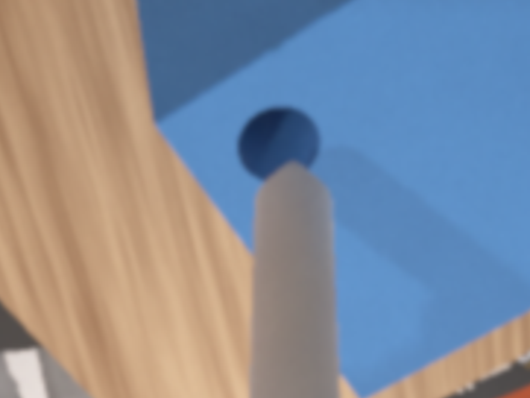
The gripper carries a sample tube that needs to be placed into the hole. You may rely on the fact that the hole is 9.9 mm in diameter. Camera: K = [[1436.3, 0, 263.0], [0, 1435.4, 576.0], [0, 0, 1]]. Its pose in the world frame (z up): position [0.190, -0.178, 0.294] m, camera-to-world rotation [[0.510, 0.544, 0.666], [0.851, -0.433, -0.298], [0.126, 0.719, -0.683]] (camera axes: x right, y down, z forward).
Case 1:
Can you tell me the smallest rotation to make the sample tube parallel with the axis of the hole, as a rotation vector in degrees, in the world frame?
[-6, 5, 0]

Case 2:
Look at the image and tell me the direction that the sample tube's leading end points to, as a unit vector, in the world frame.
[0.09, 0.11, -0.99]

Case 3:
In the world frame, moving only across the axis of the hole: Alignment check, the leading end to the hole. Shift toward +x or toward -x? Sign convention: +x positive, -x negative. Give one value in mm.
0

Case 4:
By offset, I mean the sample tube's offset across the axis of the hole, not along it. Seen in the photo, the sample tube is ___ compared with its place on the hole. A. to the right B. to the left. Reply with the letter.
A

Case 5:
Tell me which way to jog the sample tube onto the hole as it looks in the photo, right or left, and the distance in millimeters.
Left, 1 millimeter

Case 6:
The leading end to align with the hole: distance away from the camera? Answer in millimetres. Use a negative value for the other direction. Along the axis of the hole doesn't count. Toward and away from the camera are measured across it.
0

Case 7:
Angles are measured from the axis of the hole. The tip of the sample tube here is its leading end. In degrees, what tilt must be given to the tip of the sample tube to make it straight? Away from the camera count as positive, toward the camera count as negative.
-3°

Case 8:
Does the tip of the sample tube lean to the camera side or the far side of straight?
It leans to the far side, by 3°.

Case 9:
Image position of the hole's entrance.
(278, 145)

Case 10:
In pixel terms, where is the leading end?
(293, 170)

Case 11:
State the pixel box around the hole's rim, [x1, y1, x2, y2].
[237, 106, 320, 182]

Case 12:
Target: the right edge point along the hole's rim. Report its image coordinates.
(319, 133)

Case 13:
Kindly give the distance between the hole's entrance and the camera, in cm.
17.5 cm

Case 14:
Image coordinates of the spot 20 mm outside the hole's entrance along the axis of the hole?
(303, 240)

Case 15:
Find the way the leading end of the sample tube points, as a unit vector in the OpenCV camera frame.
[0.01, -0.71, 0.71]

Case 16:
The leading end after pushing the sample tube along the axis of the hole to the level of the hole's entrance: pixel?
(286, 144)

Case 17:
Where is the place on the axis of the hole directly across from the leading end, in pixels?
(285, 170)
